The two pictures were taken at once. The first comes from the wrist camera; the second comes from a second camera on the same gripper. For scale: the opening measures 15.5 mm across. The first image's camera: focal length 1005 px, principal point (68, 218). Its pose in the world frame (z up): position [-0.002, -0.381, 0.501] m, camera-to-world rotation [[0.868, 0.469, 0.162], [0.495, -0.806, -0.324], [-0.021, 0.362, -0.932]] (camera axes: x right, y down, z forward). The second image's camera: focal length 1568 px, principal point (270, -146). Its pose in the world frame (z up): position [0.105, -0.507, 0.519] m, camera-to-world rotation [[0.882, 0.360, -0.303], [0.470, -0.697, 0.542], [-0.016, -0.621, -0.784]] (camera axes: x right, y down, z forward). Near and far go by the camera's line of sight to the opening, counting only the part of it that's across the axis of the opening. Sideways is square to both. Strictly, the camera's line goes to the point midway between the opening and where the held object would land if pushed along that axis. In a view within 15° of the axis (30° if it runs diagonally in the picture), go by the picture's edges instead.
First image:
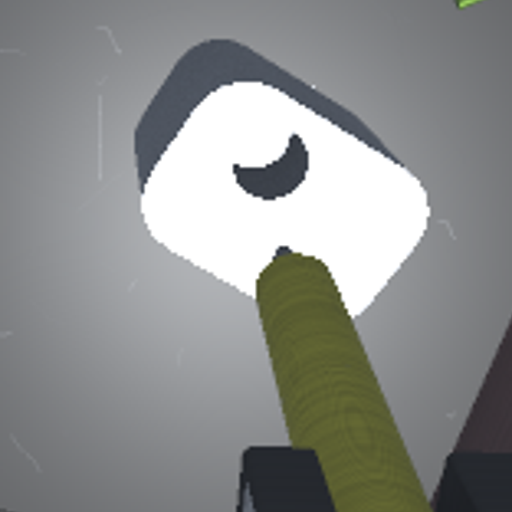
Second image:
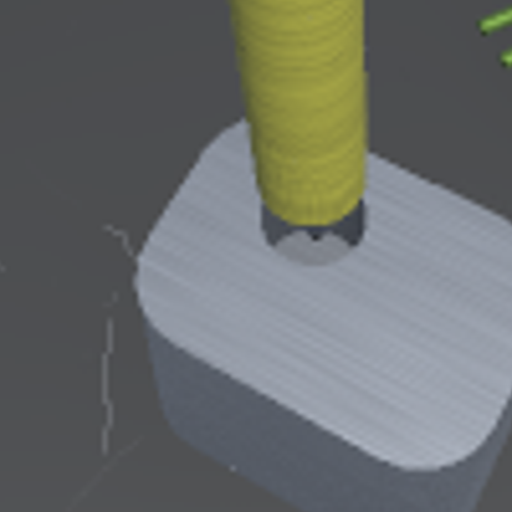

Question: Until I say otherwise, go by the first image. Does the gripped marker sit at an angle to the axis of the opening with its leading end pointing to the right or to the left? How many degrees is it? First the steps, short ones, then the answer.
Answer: Leading end at (281, 247)
50 mm back along its center line: (326, 386)
If it were straight, that would be at (342, 383)
The difference has a component of 15.8 px to the left
At about 7.09 px/mm, that's 15.8 / 7.09 = 2.2 mm
Its tail end leans asin(2.2 / 50) = 3° that way, so its leading end points to the right
Answer: 3° right
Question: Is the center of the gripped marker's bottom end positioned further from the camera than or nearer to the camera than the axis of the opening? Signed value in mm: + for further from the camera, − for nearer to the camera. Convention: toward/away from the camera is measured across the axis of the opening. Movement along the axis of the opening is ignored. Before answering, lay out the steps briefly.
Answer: The first image: leading end at (281, 247), opening at (270, 163)
The second image: leading end at (316, 235), opening at (313, 215)
Let g be the gap along the axis, d the offset away from the first image's camera, and s the offset to the right in the first image
s ≈ -5.3 mm
In the first image it looks 14.9 mm out along the axis: 0.35 g + 0.94 d + 0.03 s = 14.9
In the second image it looks -2.5 mm out along the axis: 0.43 g - 0.77 d + 0.47 s = -2.5
Solving: g = 17.2 mm, d = 9.6 mm
Answer: 9.6
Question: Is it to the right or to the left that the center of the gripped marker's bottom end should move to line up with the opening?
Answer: Right
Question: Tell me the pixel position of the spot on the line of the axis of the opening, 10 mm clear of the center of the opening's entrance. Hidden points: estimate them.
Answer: (279, 180)
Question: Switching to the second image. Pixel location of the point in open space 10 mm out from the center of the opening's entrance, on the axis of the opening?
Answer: (313, 184)
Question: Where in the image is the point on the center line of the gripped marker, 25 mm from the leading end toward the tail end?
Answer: (309, 148)
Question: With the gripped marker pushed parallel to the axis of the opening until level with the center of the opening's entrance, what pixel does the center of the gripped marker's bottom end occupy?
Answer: (316, 288)
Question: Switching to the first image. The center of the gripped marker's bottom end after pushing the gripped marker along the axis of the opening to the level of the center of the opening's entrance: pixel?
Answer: (266, 214)
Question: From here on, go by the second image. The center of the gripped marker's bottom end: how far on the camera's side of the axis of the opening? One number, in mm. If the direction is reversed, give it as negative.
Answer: 11.0
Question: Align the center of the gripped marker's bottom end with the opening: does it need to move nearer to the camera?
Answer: No
